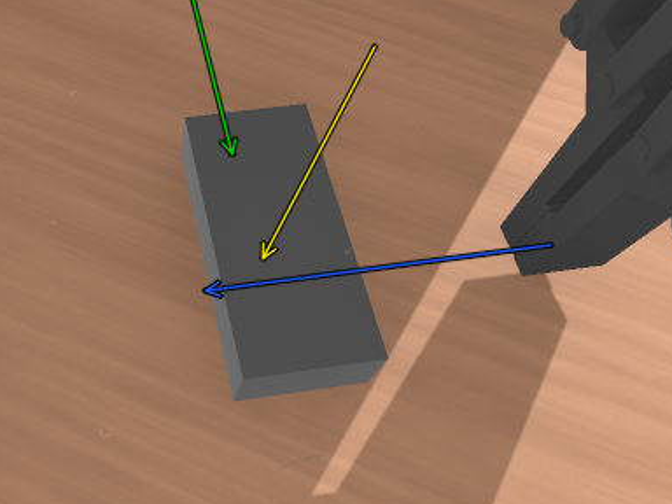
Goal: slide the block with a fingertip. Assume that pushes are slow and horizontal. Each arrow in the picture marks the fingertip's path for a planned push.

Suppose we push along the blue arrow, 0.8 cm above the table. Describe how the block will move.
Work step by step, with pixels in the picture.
The push goes from (551, 245) to (205, 290).
In the picture, it goes mostly left.
The center of mass is at (271, 243).
The push's line passes below the center of mass.
Pushing left, below the center of mass, turns it clockwise.
Answer: It slides, and turns clockwise by about 50° (seen from above).
